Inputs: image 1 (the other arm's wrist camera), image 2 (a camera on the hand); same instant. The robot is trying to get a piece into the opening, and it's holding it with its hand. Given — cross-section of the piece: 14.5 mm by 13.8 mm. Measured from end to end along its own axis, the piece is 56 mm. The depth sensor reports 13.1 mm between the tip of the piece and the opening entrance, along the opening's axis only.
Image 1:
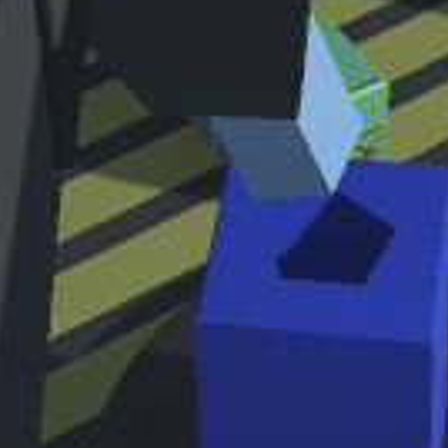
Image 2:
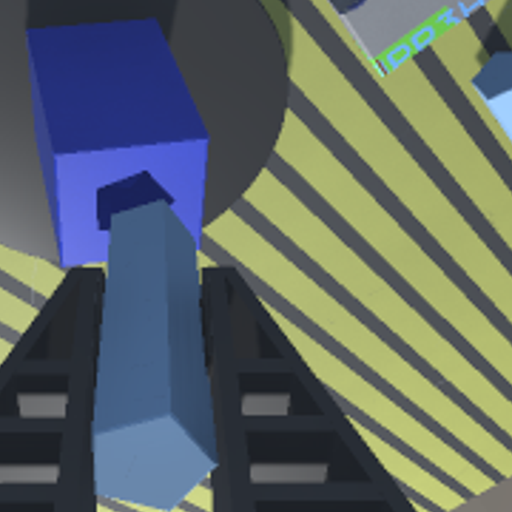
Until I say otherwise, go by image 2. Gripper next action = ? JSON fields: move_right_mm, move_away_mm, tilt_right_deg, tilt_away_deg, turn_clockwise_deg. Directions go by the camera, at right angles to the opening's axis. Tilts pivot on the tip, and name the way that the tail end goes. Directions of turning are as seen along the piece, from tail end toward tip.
{"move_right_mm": -1.1, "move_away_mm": 3.1, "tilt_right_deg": 8, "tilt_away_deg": 17, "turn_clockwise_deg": 0}
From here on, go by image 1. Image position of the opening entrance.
x=328, y=239
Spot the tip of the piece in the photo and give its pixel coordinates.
x=299, y=150
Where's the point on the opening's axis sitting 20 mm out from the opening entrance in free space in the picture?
x=328, y=110
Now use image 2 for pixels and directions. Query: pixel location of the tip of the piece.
x=149, y=238
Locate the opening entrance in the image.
x=132, y=205
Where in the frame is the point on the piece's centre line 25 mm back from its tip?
x=149, y=318
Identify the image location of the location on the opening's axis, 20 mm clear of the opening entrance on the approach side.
x=155, y=281
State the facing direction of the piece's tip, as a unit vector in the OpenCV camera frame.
[0.01, -0.50, 0.87]
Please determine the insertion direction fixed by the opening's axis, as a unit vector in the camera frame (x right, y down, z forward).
[-0.20, -0.68, 0.71]
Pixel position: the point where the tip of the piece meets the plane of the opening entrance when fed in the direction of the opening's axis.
x=134, y=190
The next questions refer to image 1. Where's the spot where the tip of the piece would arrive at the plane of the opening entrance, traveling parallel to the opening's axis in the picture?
x=299, y=234
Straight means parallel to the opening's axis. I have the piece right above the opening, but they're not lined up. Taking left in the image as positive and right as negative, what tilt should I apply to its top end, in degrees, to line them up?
-16°
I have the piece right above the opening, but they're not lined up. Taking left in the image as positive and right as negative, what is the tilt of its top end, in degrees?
16°
